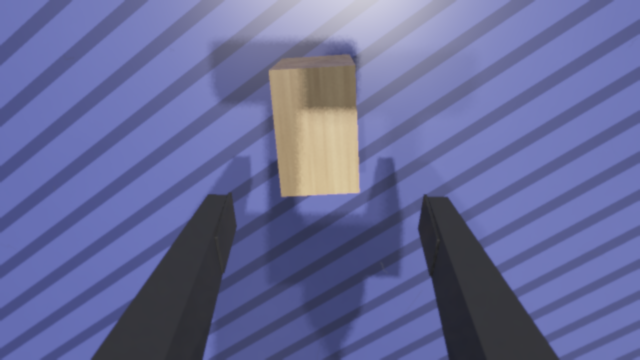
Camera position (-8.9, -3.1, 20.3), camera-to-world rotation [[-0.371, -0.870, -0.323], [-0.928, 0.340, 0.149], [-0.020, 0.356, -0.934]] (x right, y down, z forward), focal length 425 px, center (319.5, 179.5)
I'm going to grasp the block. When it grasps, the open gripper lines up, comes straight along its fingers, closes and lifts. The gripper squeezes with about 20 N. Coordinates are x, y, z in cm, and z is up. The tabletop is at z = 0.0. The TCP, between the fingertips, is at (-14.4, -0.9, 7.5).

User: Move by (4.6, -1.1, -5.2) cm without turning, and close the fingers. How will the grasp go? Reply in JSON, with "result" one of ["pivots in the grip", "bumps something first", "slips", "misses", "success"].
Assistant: {"result": "success"}

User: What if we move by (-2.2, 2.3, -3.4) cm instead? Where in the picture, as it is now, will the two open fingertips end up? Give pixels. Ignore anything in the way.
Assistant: (224, 236) and (367, 238)

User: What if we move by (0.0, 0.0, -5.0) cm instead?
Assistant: (257, 162) and (397, 163)

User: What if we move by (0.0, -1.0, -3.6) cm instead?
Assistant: (274, 164) and (425, 166)

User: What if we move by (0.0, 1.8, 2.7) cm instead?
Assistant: (156, 271) and (377, 274)

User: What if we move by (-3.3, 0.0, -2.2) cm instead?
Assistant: (281, 255) and (433, 256)

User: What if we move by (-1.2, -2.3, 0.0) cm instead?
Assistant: (312, 217) and (498, 219)

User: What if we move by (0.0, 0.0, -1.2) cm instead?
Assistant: (242, 194) and (414, 196)

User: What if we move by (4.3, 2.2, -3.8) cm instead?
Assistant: (155, 94) and (312, 95)
